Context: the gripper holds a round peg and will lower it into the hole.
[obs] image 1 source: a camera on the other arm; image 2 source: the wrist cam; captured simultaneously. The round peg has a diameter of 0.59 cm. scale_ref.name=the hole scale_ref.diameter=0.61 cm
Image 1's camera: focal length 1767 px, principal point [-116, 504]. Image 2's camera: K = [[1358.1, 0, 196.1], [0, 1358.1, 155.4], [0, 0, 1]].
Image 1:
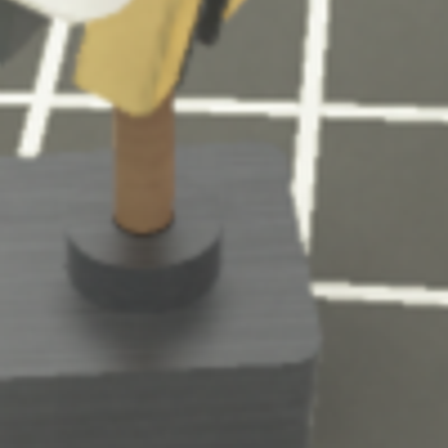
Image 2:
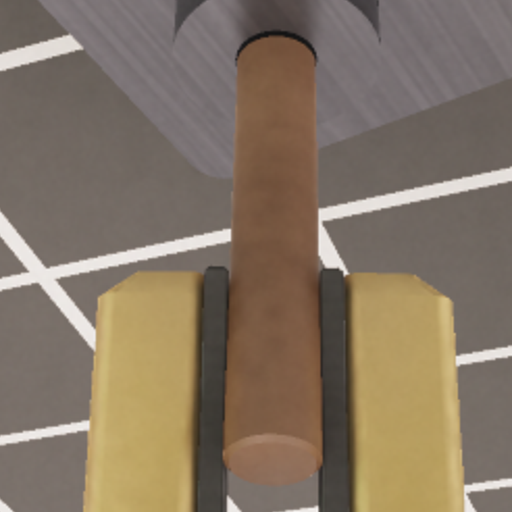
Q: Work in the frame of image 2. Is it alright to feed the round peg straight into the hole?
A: Yes. It's lined up and straight, so slide it straight in.

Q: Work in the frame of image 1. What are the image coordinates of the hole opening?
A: [143, 217]

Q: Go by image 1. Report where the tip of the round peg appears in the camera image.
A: [143, 215]

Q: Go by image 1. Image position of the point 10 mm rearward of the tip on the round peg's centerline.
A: [143, 133]

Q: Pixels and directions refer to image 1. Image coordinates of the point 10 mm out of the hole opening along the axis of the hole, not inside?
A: [144, 135]

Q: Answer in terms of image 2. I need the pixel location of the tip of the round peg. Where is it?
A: [276, 61]

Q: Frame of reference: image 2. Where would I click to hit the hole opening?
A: [276, 60]

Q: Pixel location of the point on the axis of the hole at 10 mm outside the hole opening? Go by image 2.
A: [275, 160]

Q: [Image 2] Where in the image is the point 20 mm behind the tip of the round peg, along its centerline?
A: [274, 276]

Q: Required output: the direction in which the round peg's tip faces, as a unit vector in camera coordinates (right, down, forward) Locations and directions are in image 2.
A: [0.05, -0.75, 0.66]

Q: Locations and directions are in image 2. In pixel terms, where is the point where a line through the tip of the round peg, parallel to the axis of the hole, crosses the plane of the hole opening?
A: [276, 60]

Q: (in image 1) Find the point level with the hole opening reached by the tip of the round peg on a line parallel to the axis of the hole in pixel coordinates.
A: [143, 217]
